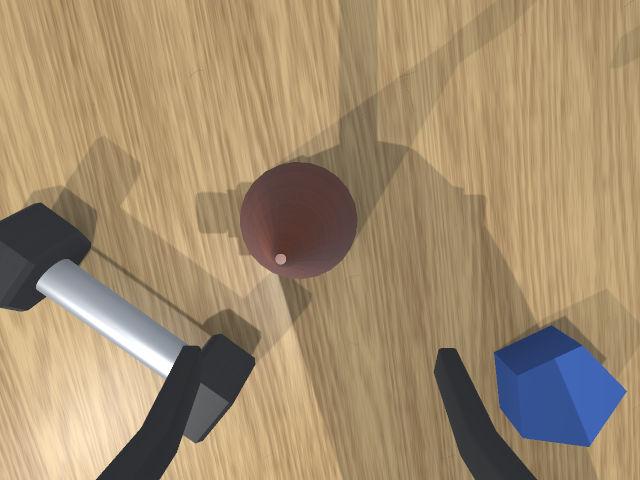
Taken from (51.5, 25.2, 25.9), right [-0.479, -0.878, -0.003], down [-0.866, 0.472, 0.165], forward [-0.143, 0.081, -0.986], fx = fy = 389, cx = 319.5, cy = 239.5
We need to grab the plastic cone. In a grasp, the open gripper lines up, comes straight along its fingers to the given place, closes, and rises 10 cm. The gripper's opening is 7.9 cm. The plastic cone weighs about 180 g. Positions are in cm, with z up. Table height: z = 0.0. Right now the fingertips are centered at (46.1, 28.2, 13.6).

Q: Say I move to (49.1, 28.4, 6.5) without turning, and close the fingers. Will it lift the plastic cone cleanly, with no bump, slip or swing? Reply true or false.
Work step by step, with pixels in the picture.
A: Open fingertips: (211, 246) and (367, 248)
Their height above the table: 6.5 cm
Way in: clear.
The fingers overlap it by 2.8 cm from their tips.
Width at the pads: 3.5 cm
Once gripped, the pads press on it about 20° from head-on.
Weight: about 180 g
Center of mass: (295, 228)
The pads can hold that.
Answer: true
